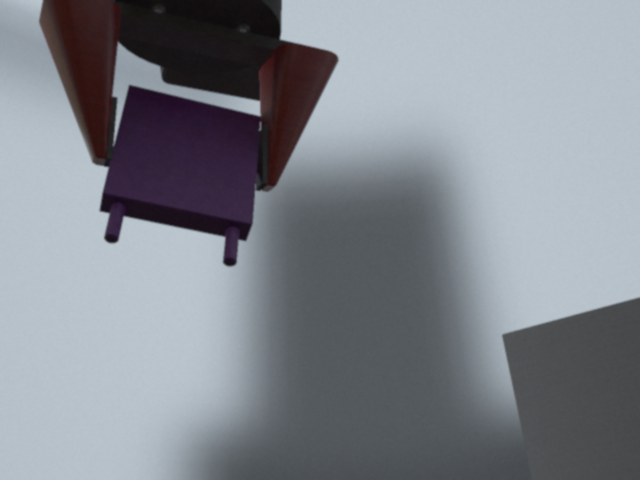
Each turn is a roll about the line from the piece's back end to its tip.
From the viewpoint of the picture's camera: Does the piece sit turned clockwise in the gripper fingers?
No
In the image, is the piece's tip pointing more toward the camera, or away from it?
Toward
